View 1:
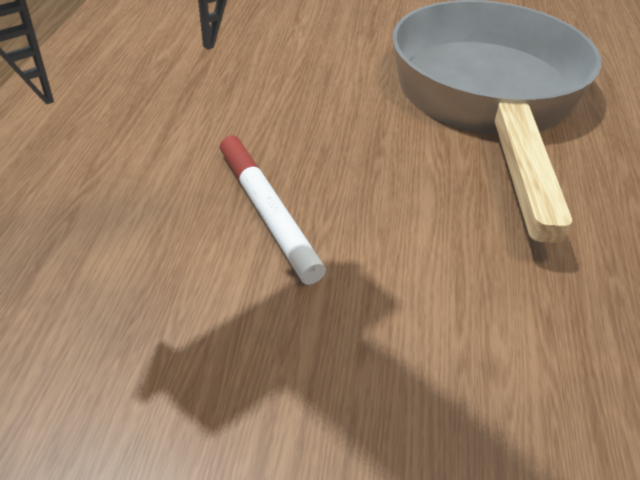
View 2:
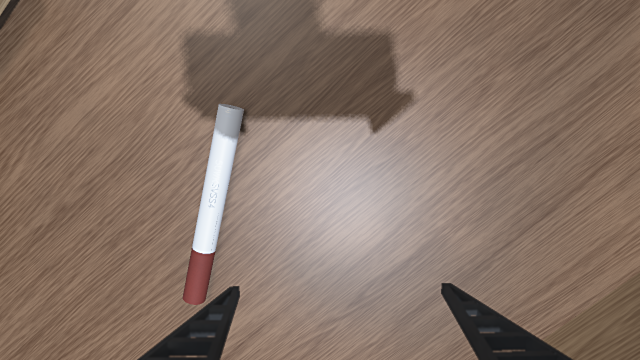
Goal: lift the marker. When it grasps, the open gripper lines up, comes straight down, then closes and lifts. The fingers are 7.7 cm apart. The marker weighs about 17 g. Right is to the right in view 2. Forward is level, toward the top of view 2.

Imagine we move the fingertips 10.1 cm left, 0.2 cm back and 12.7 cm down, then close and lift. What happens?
It's held firmly, and lifts cleanly.
